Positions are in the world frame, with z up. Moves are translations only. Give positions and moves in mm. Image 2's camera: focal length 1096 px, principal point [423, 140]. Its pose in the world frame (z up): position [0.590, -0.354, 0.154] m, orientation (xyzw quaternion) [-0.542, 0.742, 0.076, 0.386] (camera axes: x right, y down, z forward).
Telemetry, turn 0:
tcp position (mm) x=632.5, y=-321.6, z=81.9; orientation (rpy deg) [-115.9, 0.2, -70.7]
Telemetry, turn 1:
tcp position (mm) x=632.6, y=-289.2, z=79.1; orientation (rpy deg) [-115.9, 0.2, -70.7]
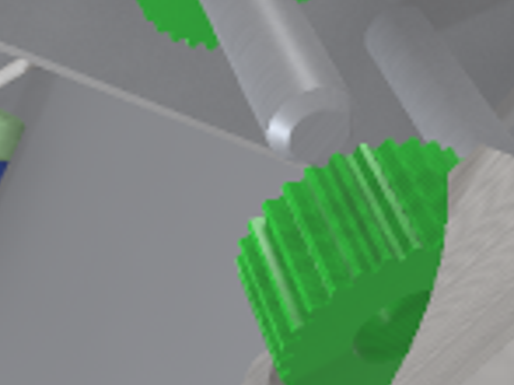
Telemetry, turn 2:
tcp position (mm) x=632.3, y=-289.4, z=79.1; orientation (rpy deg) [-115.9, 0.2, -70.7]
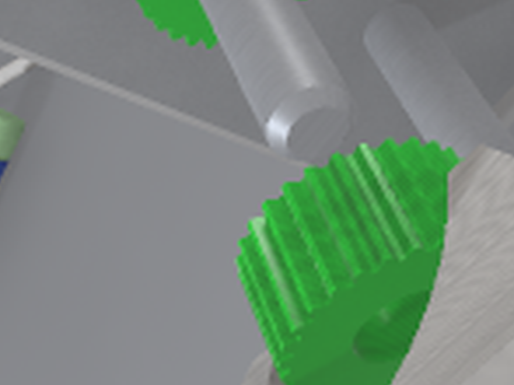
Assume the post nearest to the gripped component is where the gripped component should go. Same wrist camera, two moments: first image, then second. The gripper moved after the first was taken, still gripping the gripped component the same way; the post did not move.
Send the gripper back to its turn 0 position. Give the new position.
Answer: x=632.5, y=-321.6, z=81.9
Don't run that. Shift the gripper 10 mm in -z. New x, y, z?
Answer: x=632.3, y=-289.4, z=69.1
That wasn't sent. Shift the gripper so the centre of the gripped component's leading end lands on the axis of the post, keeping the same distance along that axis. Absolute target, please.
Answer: x=632.5, y=-289.8, z=78.0
